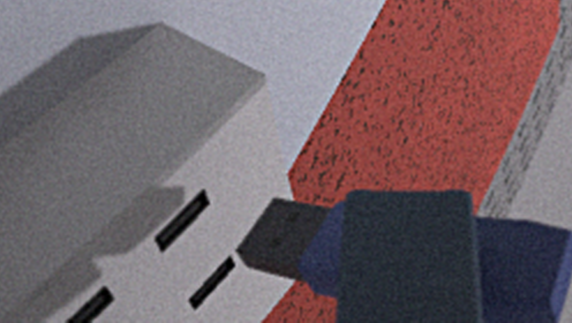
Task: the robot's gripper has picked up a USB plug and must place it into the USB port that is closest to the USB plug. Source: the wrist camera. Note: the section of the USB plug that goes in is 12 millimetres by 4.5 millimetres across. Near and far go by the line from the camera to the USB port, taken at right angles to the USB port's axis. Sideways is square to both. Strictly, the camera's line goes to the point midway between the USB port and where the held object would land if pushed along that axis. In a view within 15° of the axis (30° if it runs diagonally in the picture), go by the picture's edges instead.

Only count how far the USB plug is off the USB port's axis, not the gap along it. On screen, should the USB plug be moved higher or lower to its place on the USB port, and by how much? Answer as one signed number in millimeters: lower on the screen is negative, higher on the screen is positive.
-5.1 mm

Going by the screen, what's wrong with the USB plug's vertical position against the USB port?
It's high

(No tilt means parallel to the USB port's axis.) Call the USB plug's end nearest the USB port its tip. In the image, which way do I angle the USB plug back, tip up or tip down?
Tip up

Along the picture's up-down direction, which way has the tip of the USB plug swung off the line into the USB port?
Downward

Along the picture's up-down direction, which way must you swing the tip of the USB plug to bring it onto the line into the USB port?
Upward
